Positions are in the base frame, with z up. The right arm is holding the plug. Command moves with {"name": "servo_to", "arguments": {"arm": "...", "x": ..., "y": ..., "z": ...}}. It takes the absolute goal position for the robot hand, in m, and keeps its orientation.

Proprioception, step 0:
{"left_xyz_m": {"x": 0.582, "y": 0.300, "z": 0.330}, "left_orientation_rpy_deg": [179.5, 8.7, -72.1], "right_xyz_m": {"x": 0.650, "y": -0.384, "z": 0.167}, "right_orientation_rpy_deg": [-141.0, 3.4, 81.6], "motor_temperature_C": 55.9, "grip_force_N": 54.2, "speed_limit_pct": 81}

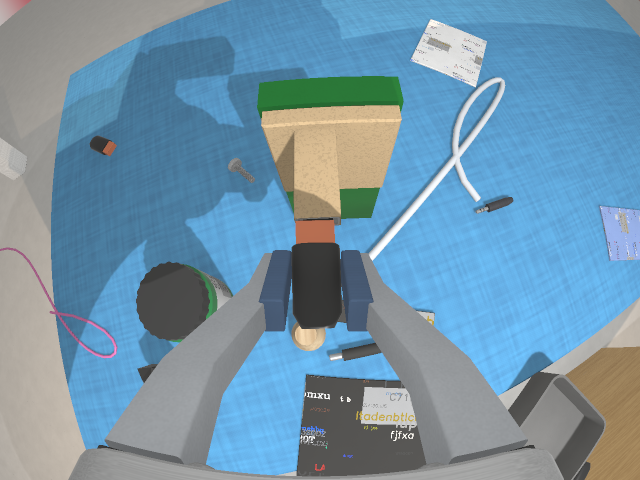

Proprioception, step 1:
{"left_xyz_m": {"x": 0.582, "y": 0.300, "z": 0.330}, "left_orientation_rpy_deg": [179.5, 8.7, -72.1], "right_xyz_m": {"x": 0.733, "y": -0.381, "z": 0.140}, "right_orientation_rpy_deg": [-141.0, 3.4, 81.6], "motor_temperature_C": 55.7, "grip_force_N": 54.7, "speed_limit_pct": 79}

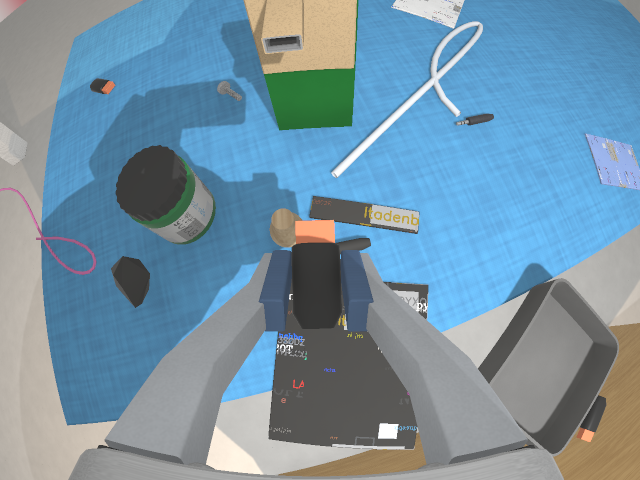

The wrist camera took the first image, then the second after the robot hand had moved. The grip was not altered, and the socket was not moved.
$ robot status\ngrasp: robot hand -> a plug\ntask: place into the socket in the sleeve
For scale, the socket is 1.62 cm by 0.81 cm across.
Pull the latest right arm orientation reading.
[-141.0, 3.4, 81.6]

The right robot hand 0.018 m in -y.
{"name": "servo_to", "arguments": {"arm": "right", "x": 0.733, "y": -0.399, "z": 0.140}}
